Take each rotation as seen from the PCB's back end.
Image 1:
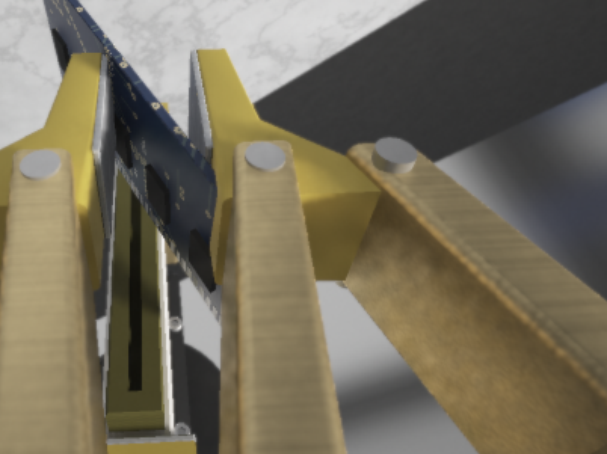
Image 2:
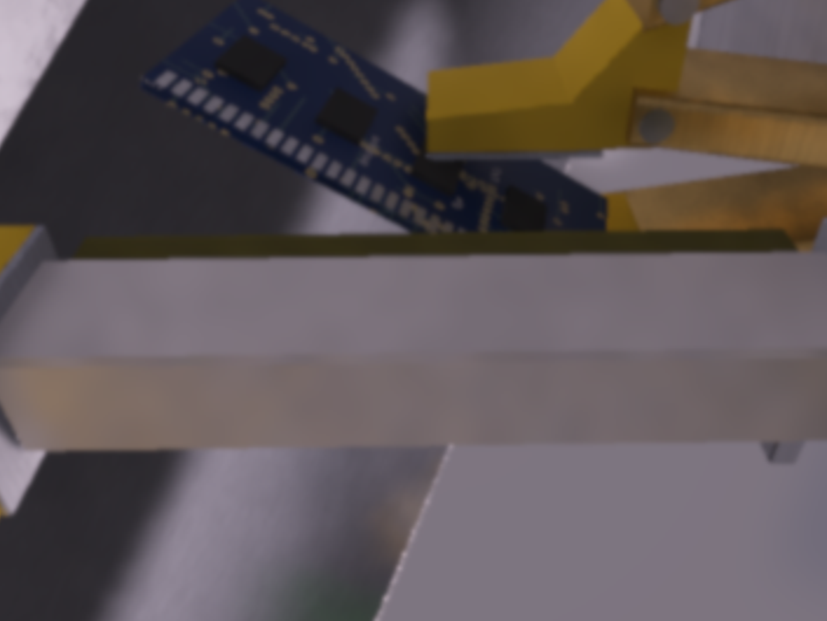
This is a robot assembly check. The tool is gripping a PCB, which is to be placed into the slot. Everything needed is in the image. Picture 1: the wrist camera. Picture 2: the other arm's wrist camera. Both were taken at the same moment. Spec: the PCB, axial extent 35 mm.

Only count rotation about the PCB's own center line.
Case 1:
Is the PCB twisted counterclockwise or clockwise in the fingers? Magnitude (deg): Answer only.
counterclockwise, 27.7°
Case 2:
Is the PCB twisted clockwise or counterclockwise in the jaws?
counterclockwise
